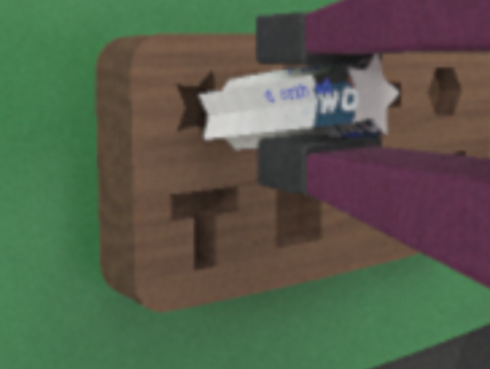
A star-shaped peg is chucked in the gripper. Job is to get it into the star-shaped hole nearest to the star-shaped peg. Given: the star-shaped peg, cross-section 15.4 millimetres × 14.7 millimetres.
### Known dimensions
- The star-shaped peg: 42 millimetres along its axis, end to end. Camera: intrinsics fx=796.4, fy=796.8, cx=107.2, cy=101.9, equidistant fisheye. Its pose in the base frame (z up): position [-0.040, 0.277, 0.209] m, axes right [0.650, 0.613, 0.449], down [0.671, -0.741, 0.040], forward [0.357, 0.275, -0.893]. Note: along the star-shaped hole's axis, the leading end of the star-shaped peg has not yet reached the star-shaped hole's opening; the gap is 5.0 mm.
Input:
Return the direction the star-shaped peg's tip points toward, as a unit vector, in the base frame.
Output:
[0.02, -0.18, -0.98]

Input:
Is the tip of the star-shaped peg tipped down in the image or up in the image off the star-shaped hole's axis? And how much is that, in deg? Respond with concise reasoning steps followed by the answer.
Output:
Tip at (224, 115)
30 mm back along its center line: (326, 100)
If it were straight, that would be at (314, 123)
The difference has a component of 23.8 px up in the image
At about 5.24 px/mm, that's 23.8 / 5.24 = 4.5 mm
Its rear end leans asin(4.5 / 30) = 9° that way, so its tip points down in the image
So: Down, 9°

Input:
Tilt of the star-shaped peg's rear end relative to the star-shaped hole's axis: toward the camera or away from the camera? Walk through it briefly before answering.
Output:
If it were straight, the star-shaped peg would be seen about 35° from end-on
It's seen about 41° from end-on
Its rear end leans 41 - 35 = 6° away from the camera, so its tip points toward the camera
So: Away

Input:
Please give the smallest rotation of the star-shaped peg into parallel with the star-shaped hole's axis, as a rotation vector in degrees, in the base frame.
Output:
[10, 1, 0]

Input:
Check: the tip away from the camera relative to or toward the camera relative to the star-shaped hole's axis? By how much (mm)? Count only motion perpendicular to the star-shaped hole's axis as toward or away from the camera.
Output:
Away, 2.3 mm

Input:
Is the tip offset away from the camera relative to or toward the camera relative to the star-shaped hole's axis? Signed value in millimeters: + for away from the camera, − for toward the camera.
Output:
2.3
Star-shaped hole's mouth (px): (203, 106)
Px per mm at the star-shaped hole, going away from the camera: 3.7
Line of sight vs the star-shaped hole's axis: 34°
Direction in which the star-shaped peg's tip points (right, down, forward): [-0.54, 0.10, 0.84]
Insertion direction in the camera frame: [-0.45, -0.04, 0.89]
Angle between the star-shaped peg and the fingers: 10°
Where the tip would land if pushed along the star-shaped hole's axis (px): (211, 114)
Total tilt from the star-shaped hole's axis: 10°
